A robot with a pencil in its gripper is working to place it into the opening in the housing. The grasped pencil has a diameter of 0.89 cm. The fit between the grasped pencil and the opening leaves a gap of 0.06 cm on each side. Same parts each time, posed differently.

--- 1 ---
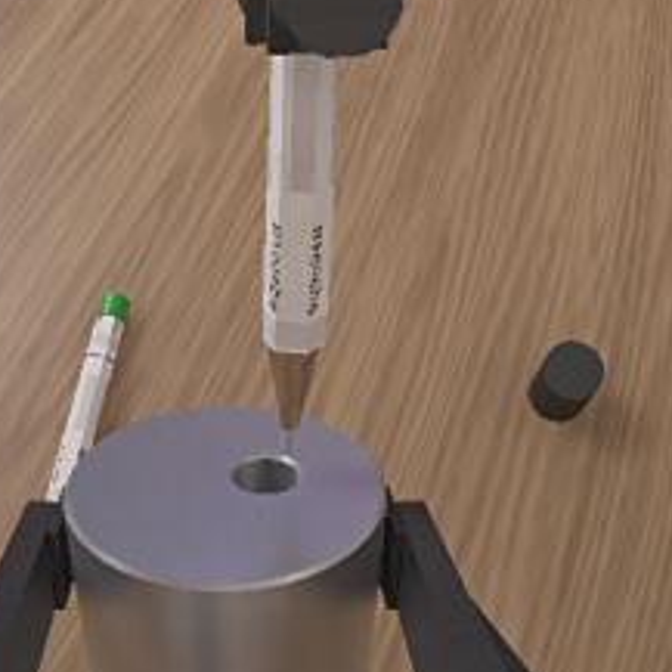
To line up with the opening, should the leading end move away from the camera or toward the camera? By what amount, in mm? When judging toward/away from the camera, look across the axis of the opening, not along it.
away, 1.7 mm
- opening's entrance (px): (265, 473)
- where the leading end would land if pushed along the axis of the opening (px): (287, 479)
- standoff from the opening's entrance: 5.3 mm

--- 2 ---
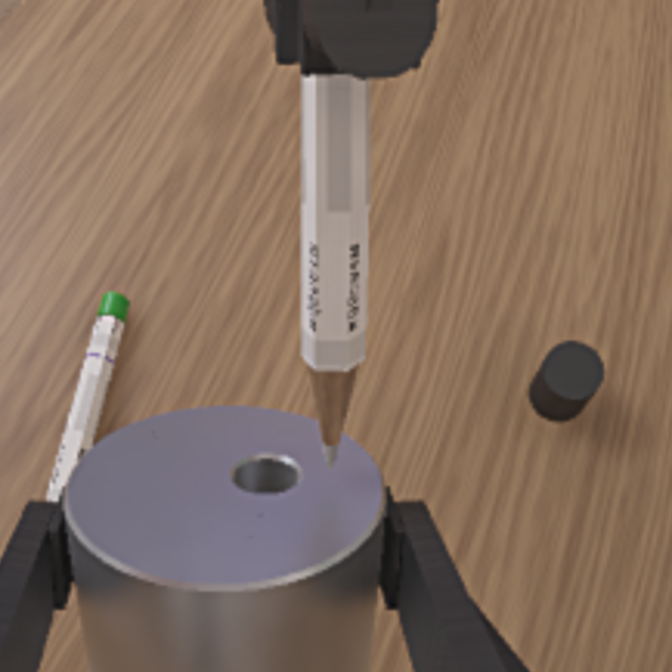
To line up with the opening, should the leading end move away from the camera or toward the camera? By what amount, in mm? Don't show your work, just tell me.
away, 2.0 mm
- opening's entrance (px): (265, 473)
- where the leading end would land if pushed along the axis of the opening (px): (329, 481)
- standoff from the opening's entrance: 2.7 mm

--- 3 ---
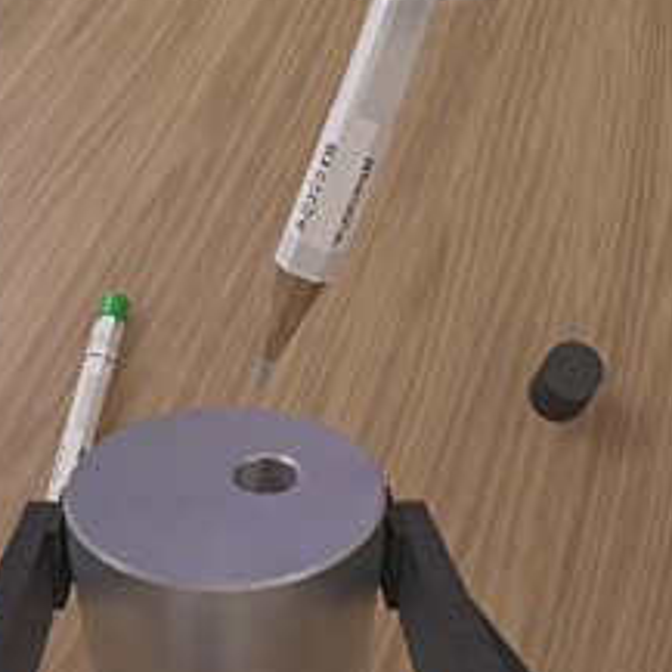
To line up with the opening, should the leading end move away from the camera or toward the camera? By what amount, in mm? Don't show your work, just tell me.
away, 0.4 mm
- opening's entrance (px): (265, 473)
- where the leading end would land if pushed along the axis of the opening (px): (257, 475)
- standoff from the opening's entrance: 16.4 mm

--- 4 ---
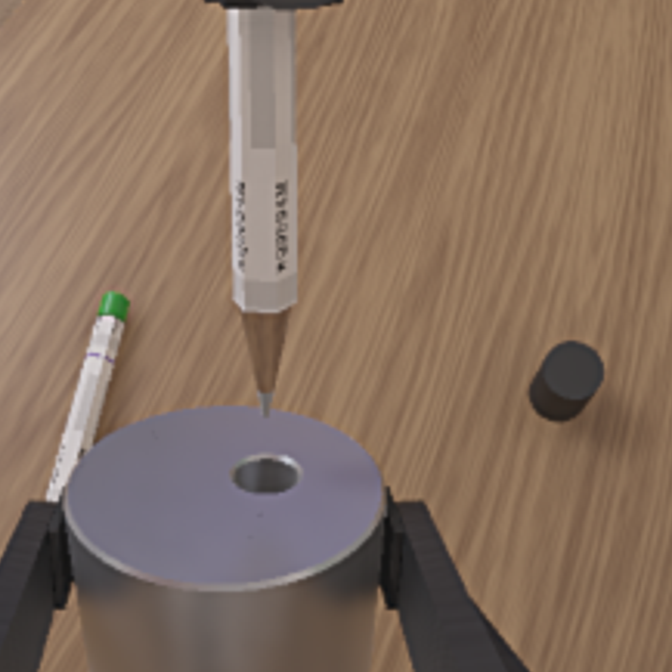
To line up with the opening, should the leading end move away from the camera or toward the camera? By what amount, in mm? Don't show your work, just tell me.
0.0 mm
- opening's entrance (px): (265, 473)
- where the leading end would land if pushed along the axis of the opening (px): (265, 473)
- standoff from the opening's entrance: 10.8 mm

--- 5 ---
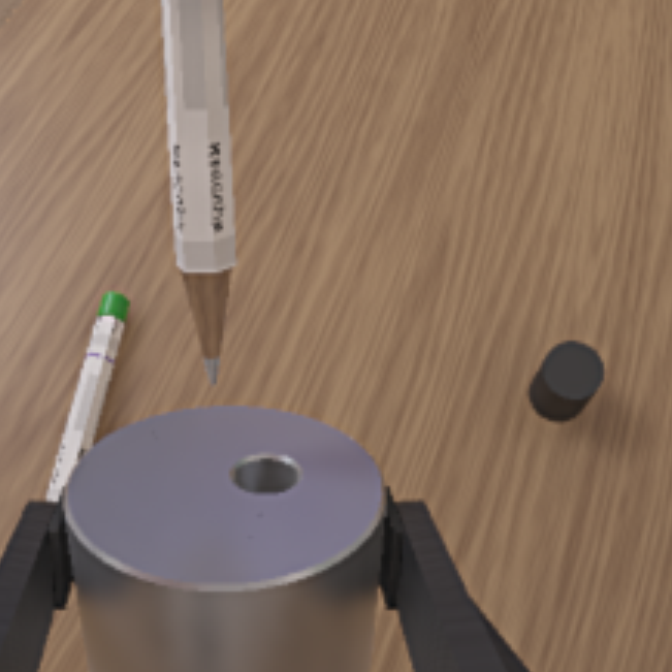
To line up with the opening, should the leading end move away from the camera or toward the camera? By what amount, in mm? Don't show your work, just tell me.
toward, 3.9 mm
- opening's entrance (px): (265, 473)
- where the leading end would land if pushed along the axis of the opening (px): (215, 460)
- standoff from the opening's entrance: 14.3 mm

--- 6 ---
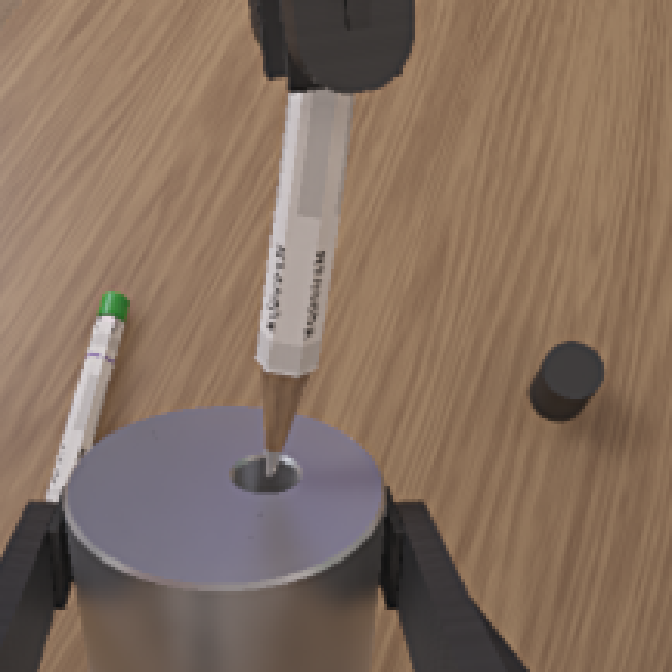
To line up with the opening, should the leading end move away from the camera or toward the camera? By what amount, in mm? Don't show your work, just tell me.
away, 1.9 mm
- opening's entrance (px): (265, 473)
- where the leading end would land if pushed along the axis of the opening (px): (269, 480)
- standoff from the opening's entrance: 1.2 mm

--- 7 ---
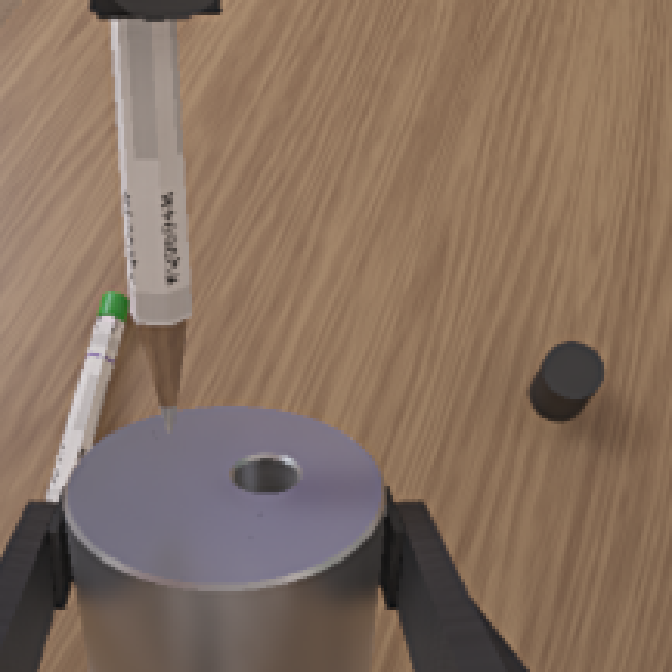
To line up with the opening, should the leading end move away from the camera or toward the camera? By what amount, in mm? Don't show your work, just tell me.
away, 2.1 mm
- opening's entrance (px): (265, 473)
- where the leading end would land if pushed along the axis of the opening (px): (173, 483)
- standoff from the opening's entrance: 9.9 mm

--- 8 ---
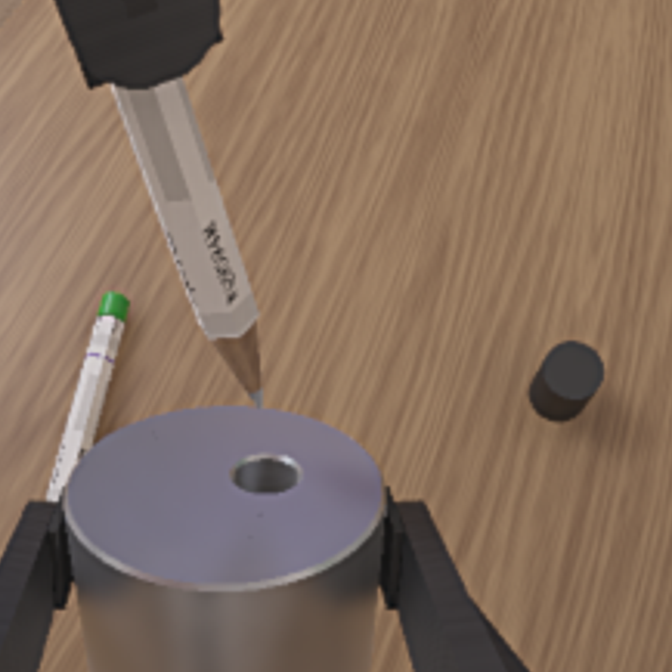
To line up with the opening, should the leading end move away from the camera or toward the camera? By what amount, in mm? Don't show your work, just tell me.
toward, 2.2 mm
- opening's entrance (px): (265, 473)
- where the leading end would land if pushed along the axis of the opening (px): (261, 465)
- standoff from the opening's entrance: 11.0 mm
